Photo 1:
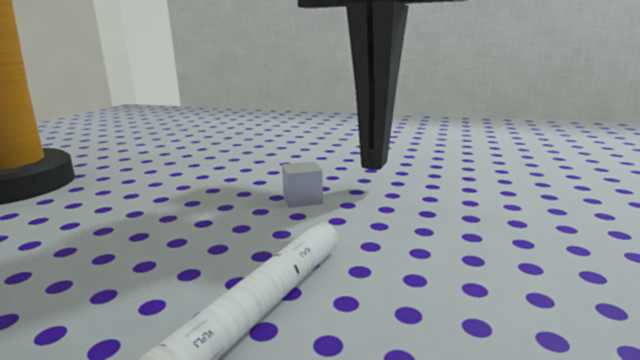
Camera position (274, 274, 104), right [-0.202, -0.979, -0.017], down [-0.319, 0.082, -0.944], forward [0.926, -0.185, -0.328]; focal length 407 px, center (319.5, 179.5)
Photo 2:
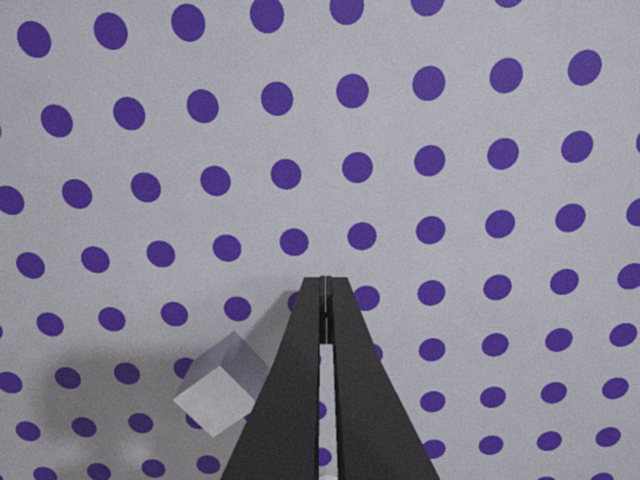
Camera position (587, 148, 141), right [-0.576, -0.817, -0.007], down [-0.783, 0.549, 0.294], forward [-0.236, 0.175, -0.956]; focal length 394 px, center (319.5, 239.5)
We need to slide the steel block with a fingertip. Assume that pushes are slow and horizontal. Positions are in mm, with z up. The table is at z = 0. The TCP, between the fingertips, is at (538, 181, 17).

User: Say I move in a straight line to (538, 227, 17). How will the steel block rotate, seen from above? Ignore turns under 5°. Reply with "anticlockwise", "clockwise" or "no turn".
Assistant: anticlockwise

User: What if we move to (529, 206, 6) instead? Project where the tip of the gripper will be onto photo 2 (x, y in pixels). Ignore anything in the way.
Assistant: (286, 336)

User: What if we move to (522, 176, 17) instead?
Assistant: (363, 326)

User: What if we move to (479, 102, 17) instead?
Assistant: (614, 306)

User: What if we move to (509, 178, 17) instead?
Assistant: (377, 353)

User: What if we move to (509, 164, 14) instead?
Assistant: (411, 329)

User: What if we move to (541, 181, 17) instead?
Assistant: (320, 291)
